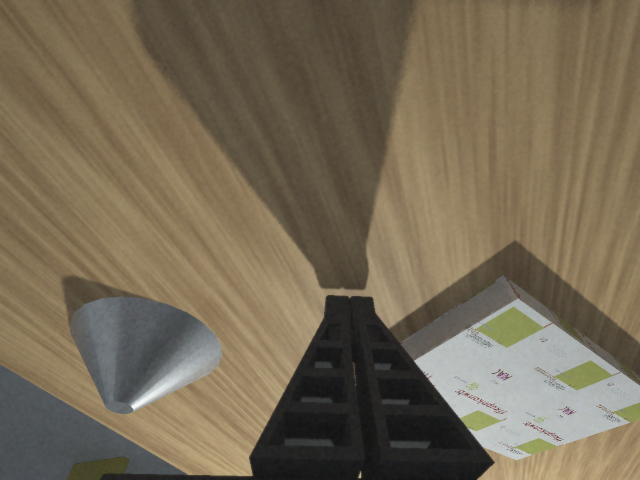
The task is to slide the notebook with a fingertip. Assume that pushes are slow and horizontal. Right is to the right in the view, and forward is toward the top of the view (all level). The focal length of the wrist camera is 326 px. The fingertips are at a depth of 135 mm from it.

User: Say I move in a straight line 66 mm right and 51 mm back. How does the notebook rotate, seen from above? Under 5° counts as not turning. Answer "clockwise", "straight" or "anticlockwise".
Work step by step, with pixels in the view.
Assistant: The push goes from (348, 305) to (472, 372).
In the view, it goes mostly right.
The center of mass is at (511, 391).
The push's line passes through the center of mass.
Pushing right, through the center of mass, slides it with almost no turn.
Answer: straight
